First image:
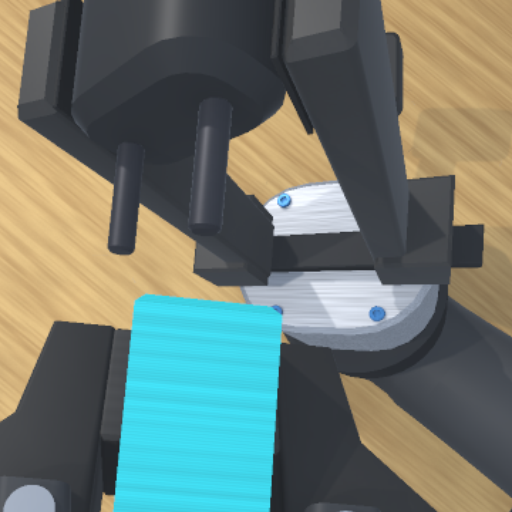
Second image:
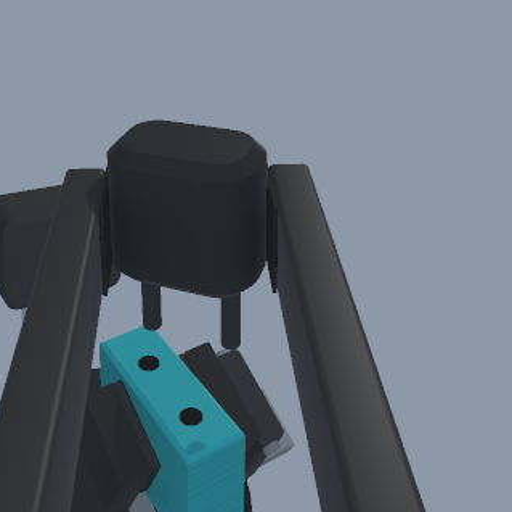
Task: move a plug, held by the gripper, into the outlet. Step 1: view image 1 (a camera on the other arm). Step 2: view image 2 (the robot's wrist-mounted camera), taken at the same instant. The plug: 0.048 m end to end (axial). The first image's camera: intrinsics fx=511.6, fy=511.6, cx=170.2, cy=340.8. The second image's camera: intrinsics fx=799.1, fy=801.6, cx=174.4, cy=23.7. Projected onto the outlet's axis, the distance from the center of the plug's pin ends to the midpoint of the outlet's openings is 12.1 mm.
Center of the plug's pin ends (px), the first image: (158, 243)
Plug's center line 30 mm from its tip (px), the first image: (177, 47)
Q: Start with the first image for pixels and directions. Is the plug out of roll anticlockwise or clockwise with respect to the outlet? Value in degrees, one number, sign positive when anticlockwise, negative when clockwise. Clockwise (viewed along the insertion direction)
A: +37
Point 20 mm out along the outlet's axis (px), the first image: (203, 195)
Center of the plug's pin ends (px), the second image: (190, 335)
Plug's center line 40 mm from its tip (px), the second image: (187, 175)
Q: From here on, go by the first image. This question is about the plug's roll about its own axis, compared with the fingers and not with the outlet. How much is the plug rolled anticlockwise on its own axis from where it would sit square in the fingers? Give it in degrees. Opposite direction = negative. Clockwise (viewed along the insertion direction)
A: -22
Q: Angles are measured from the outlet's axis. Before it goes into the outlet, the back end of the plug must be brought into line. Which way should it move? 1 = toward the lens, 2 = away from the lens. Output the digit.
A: 2
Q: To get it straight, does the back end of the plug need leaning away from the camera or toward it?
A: Away from the camera
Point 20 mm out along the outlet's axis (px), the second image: (168, 315)
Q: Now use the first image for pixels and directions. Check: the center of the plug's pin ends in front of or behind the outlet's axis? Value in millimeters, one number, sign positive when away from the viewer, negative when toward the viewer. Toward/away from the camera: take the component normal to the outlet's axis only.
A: -0.3
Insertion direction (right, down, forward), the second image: [0.01, 0.95, 0.32]
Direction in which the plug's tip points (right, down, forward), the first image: [-0.09, 0.99, -0.09]
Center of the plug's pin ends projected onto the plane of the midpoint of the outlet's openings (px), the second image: (190, 378)
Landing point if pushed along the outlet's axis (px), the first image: (150, 326)
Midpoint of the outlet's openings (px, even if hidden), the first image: (191, 330)
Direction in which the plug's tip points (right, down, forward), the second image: [0.03, 0.96, 0.29]
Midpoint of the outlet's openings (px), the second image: (169, 388)
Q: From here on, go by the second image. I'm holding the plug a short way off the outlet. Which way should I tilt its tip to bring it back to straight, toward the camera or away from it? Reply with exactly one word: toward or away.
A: away
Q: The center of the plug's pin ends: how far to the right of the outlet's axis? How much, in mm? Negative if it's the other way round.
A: +5.0
